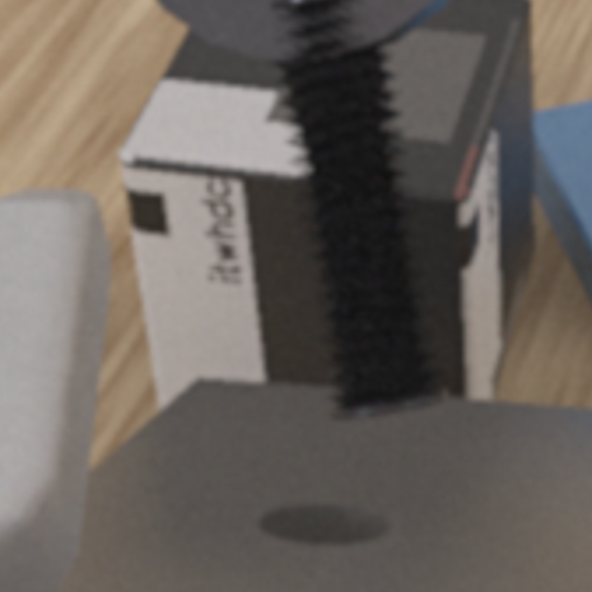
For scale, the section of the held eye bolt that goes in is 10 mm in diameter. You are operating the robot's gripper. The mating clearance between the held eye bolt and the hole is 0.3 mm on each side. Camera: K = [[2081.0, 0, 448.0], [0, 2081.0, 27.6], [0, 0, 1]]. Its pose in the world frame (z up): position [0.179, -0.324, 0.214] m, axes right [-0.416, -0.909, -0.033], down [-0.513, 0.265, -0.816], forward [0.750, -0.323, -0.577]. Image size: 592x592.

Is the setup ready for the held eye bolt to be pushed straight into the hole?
Not yet. Tilt the held eye bolt's rear end 12° to the right and 10° nearer to the camera, pivoting on its tip. Shift the held eye bolt 4.8 mm to the left and 1.4 mm nearer to the camera. Then slide it straight in.
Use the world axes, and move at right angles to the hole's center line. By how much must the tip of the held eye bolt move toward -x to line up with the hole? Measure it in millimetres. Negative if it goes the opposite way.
-0.9
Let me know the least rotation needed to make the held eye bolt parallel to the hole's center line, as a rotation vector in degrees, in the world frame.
[5, -13, -7]
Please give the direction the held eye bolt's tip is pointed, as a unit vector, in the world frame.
[-0.65, 0.14, -0.75]
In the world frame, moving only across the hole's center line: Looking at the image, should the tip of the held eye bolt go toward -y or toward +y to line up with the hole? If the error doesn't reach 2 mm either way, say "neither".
+y
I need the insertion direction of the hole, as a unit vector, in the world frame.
[-0.44, 0.29, -0.85]
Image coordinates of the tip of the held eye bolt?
(389, 409)
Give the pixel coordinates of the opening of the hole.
(324, 524)
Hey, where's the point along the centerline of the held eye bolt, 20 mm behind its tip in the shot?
(349, 162)
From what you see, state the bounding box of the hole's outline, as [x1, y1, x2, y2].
[258, 504, 390, 544]
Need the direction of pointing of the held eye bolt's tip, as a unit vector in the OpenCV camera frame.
[0.17, 0.98, -0.10]
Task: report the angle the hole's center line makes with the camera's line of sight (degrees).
73°
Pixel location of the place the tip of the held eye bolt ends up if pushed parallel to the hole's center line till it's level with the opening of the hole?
(384, 520)
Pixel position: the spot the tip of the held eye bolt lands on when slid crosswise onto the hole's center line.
(329, 411)
